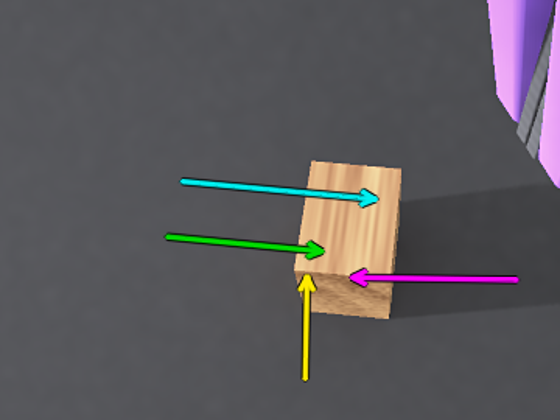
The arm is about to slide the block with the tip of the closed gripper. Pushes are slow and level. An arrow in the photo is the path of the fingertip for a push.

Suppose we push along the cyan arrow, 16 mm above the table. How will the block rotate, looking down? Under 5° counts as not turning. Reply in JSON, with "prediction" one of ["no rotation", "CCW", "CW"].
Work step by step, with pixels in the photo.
The push goes from [182, 181] to [374, 199].
In the photo, it goes mostly right.
The center of mass is at [351, 242].
The push's line passes above the center of mass.
Pushing right, above the center of mass, turns it clockwise.
Answer: {"prediction": "CW"}
